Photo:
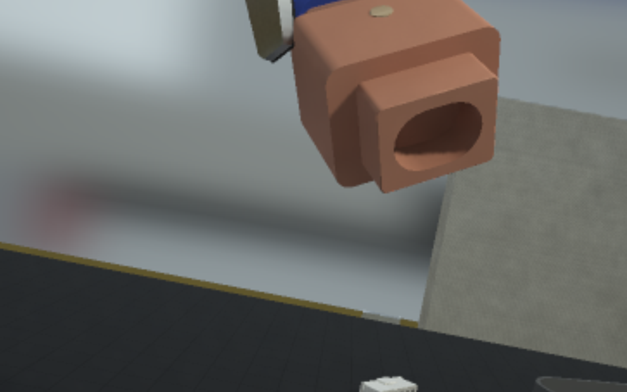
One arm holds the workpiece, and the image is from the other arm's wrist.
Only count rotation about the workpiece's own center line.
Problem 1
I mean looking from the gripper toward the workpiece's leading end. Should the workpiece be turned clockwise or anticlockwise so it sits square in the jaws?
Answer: Anticlockwise
